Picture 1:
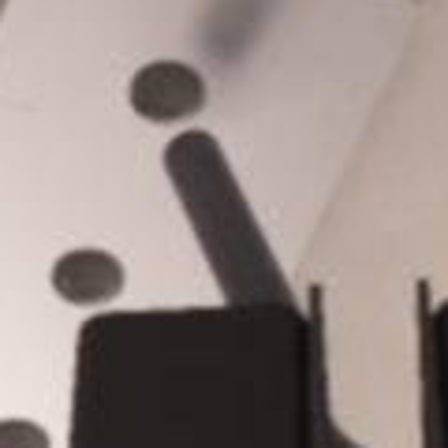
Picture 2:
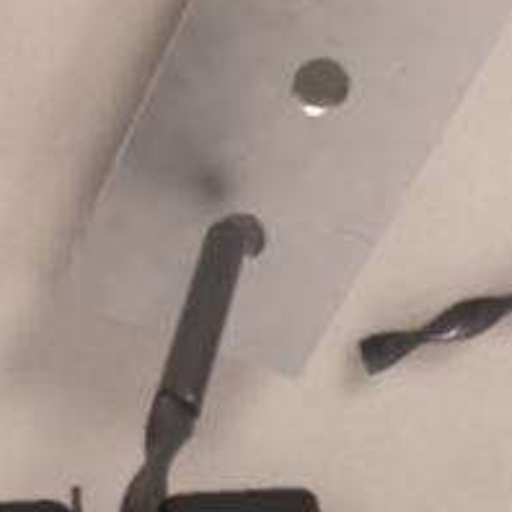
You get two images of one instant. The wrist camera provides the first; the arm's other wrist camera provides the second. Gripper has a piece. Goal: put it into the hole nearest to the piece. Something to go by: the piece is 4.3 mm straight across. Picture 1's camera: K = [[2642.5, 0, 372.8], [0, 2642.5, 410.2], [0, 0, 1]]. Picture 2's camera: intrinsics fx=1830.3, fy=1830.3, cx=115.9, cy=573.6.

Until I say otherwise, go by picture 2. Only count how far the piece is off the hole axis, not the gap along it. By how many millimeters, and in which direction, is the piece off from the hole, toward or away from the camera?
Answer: 3 mm toward the camera

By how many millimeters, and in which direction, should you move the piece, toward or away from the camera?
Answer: 3 mm away from the camera

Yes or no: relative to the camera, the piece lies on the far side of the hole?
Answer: No

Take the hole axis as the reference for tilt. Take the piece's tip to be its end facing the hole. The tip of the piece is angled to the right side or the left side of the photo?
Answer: It is angled to the right side.

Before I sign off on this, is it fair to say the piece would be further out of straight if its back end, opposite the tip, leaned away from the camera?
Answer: Yes

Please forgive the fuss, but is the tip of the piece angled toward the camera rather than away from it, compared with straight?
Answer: Yes

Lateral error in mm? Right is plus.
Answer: -1 mm

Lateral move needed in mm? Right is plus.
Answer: 1 mm
